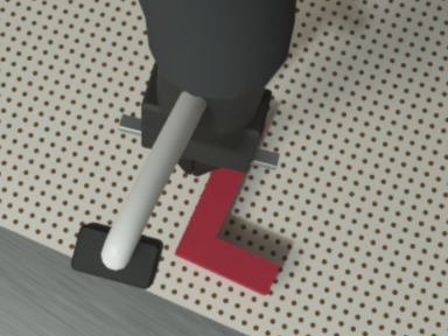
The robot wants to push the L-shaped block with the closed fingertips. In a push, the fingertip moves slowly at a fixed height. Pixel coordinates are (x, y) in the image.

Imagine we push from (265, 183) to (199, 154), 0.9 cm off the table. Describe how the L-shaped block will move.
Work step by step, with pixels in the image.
In the image, it goes mostly left.
The center of mass is at (226, 212).
The push's line passes above the center of mass.
Pushing left, above the center of mass, turns it counterclockwise.
Answer: It slides, and turns counterclockwise by about 35° (seen from above).
